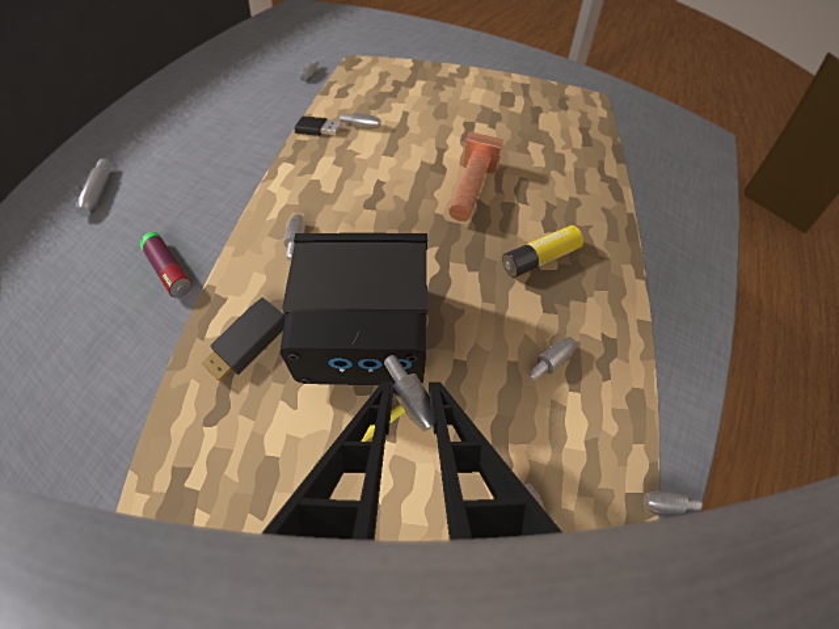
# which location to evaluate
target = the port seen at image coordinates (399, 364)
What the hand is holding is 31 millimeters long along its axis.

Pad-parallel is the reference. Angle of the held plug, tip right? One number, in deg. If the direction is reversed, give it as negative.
-31
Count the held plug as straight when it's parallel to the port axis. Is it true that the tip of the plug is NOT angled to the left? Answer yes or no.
no
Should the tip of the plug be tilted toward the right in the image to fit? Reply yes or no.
yes
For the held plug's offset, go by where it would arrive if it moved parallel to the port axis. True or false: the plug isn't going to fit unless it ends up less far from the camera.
False
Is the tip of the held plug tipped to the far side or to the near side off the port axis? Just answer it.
near side
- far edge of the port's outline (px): (399, 367)
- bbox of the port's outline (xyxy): [392, 361, 406, 367]
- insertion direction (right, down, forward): [-0.02, -0.87, 0.50]
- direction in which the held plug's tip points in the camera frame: [-0.52, -0.79, 0.33]
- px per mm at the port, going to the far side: 1.1
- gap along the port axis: 2 mm
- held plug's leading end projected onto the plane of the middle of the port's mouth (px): (389, 353)
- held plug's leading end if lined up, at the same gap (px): (399, 369)
